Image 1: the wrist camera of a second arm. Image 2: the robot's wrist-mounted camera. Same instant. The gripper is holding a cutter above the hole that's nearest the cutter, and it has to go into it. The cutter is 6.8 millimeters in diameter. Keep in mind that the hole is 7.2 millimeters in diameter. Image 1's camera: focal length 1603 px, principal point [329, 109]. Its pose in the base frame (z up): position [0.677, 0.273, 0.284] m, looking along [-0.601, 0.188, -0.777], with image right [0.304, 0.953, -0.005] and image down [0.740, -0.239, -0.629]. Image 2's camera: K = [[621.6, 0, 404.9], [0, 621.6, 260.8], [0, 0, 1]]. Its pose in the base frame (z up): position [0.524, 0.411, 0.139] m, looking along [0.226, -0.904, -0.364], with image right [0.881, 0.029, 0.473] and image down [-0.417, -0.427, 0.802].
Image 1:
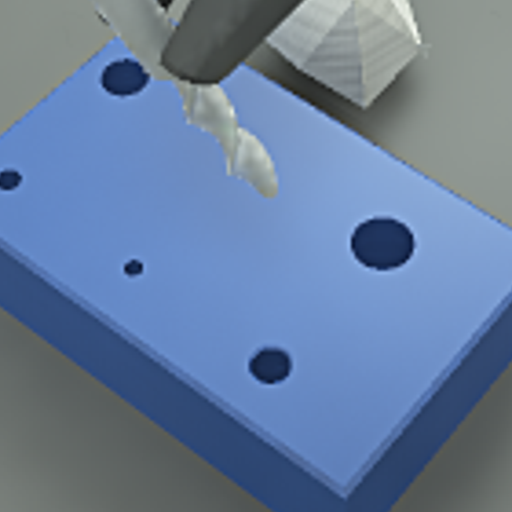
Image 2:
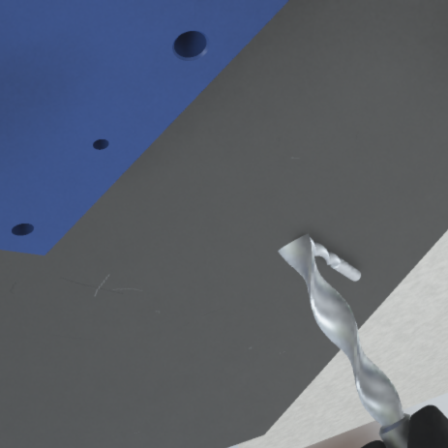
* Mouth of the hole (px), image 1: [270, 364]
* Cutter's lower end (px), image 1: [263, 183]
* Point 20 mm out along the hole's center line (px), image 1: [266, 305]
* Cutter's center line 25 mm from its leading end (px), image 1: [205, 107]
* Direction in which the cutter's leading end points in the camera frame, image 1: [0.29, 0.47, 0.83]
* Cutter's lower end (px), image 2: [293, 242]
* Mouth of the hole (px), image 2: [191, 46]
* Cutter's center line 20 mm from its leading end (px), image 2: [345, 335]
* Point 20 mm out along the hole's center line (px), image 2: [224, 110]
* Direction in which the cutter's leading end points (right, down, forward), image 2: [-0.49, -0.87, 0.04]
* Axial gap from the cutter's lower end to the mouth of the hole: 55 mm
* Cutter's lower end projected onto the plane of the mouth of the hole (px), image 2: [190, 43]
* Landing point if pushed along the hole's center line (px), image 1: [274, 363]
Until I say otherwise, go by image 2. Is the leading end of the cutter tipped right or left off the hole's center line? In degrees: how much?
Left, 2 deg
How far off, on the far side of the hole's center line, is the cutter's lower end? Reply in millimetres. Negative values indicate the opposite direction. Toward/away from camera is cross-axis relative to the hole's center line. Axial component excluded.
-1
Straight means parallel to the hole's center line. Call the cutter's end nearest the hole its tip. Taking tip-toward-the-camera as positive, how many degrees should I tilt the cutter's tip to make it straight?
-19 degrees
